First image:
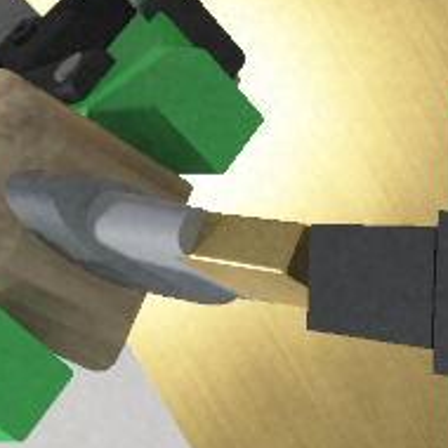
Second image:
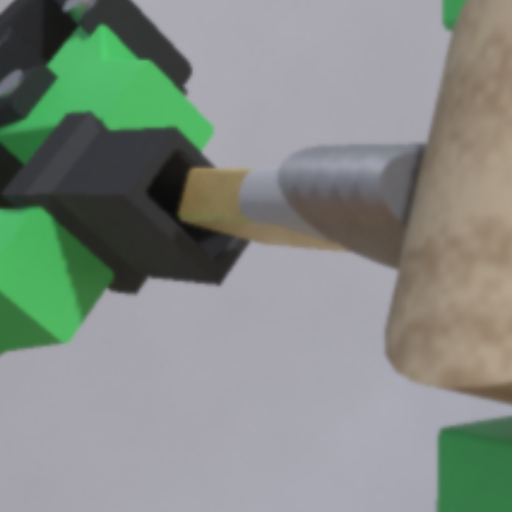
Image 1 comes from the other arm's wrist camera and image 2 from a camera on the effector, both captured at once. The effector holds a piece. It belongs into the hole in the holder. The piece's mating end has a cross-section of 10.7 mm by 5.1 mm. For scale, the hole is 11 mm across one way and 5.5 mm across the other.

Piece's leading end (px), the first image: (332, 272)
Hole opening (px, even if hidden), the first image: (373, 275)
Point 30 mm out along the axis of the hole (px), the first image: (184, 257)
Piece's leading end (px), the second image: (228, 207)
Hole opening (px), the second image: (198, 207)
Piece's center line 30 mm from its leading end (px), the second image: (424, 216)
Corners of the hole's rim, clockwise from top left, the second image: (177, 150), (247, 220), (218, 262), (146, 192)
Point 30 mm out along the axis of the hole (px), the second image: (398, 213)
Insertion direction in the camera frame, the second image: [-0.68, -0.02, 0.73]
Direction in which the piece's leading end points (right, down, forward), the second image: [-0.64, -0.03, 0.77]
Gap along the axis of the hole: 5.4 mm
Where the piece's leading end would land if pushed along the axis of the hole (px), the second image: (197, 206)
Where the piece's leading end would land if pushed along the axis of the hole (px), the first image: (372, 275)
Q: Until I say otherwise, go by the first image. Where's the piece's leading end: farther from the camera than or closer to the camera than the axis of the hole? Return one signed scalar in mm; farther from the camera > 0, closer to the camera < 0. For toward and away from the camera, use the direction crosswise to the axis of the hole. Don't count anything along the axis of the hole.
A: -0.1
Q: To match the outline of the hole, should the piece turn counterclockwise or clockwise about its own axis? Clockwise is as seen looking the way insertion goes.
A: Clockwise
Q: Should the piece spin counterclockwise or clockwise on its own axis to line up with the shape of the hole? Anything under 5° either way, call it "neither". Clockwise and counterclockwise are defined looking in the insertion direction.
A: Clockwise
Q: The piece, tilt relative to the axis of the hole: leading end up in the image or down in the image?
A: Down
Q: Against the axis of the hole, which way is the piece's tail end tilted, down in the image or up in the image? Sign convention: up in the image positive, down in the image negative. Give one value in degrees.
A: 2
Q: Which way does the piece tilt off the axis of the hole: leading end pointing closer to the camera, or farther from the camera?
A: Farther
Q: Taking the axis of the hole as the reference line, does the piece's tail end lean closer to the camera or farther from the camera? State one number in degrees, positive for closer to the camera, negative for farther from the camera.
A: 3
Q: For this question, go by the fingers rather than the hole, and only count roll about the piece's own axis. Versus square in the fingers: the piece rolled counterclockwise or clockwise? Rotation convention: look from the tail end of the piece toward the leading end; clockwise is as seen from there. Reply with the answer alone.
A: Clockwise
